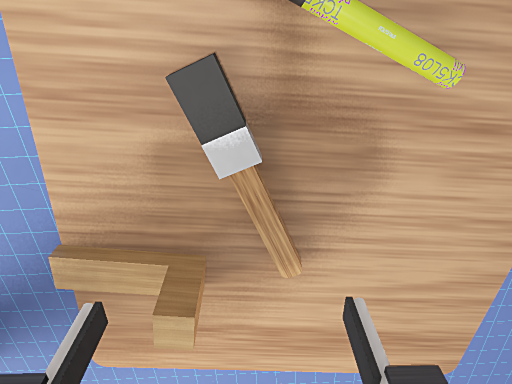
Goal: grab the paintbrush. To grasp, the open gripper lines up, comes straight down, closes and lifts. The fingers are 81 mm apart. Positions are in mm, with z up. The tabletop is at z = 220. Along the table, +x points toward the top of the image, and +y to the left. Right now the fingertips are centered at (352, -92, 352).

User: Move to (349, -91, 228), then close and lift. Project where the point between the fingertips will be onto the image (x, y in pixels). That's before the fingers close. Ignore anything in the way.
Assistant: (237, 169)

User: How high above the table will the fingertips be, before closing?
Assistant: 8 mm

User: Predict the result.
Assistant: It's held firmly, and lifts cleanly.

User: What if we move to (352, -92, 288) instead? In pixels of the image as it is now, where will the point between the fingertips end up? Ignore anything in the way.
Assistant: (233, 211)

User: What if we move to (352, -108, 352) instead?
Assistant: (272, 308)
